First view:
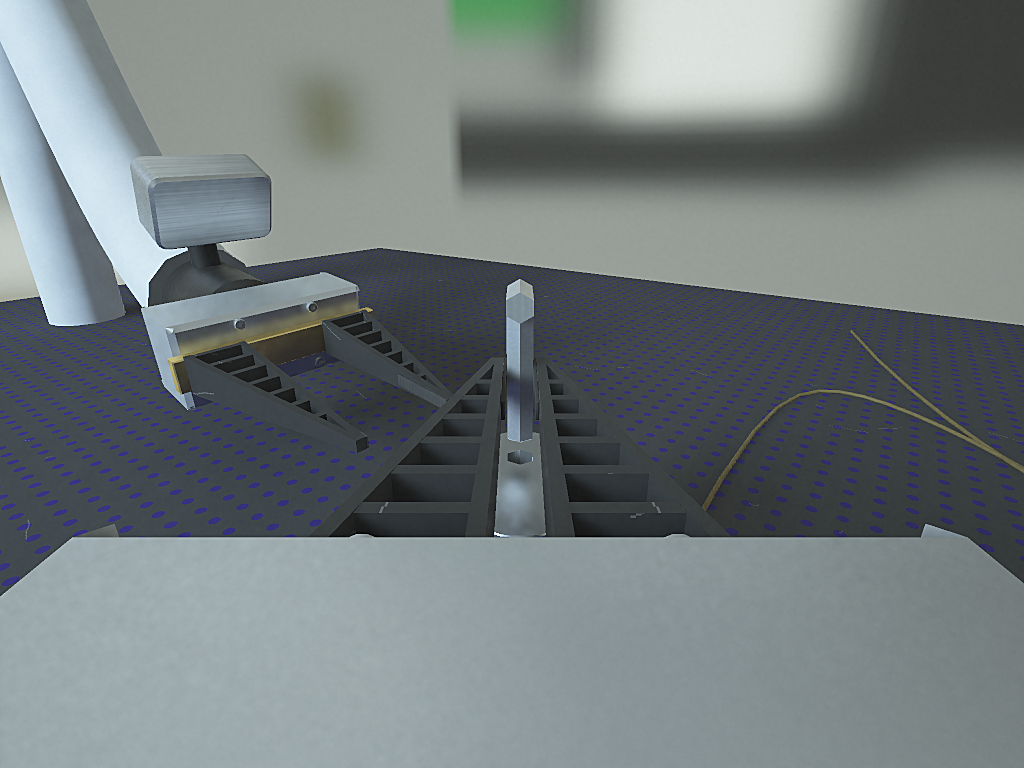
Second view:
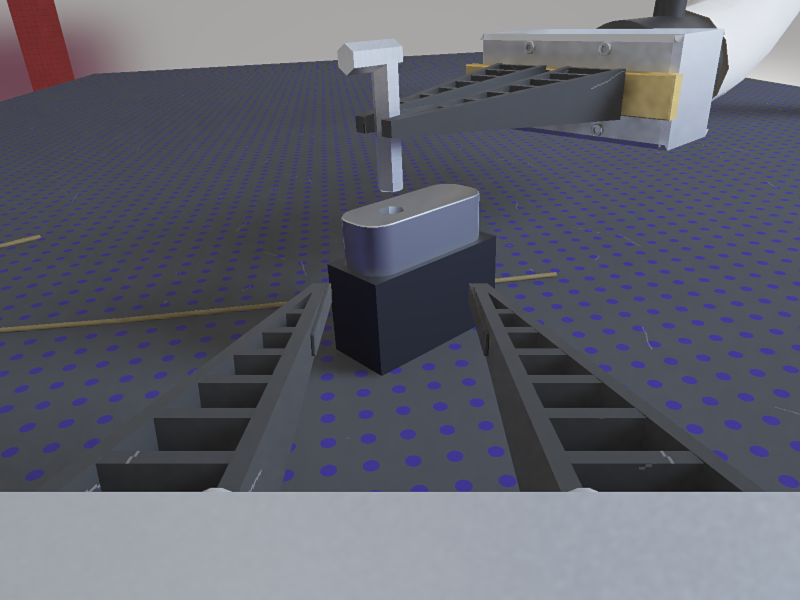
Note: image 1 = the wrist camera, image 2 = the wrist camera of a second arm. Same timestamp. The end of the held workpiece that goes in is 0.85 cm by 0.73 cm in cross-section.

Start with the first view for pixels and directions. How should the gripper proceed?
It's lined up and straight, so slide it straight in.
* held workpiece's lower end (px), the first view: [520, 436]
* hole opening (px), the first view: [520, 457]
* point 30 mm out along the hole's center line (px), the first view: [520, 364]
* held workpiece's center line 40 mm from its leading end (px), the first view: [519, 305]
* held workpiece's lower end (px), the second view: [390, 189]
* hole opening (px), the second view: [391, 210]
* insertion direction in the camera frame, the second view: [0.04, 0.90, 0.44]
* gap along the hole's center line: 7.0 mm
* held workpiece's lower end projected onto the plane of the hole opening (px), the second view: [391, 210]
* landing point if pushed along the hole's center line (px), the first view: [520, 457]

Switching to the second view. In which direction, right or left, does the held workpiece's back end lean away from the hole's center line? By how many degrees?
right, 0.1°
